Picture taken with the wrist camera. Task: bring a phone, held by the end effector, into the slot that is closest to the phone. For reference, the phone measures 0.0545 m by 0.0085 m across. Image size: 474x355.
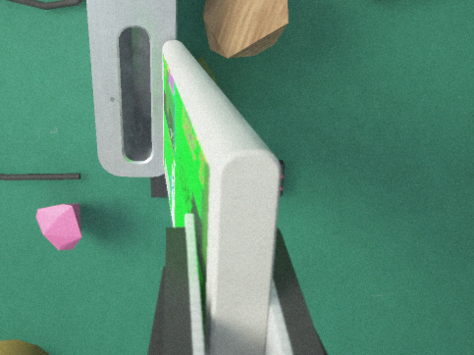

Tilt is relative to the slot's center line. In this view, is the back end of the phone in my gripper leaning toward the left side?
No

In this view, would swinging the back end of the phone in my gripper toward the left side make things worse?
No

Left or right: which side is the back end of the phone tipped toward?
Right

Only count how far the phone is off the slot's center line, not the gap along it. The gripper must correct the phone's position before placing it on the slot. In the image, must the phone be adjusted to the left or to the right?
To the left

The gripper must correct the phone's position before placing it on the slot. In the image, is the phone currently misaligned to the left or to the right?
To the right

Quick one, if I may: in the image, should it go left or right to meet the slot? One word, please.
left

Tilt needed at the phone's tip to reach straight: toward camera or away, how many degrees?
Toward, 6°
